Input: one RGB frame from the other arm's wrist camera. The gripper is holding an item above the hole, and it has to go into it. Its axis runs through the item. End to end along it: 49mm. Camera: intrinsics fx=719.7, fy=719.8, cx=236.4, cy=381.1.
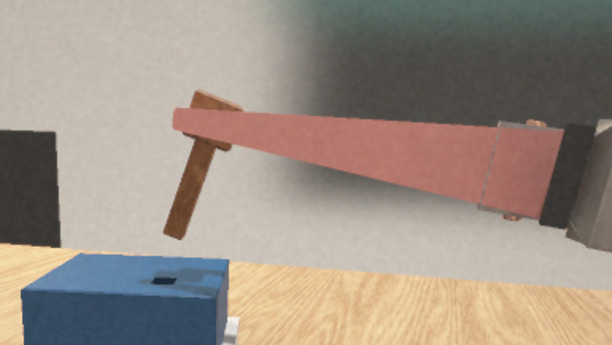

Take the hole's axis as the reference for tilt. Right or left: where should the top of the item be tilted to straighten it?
left
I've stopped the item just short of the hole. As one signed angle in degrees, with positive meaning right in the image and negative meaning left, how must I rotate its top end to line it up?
-19°
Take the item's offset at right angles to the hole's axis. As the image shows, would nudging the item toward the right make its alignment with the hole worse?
Yes
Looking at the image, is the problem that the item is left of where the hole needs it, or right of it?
It's right of it.
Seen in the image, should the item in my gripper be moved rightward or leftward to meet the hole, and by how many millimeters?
Leftward, 3.4 mm
